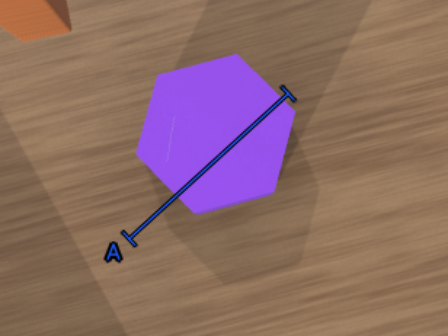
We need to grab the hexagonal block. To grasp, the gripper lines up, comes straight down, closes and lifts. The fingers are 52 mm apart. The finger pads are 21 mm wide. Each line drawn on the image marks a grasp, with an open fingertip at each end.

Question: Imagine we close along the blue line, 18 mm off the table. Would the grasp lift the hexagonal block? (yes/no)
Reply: yes
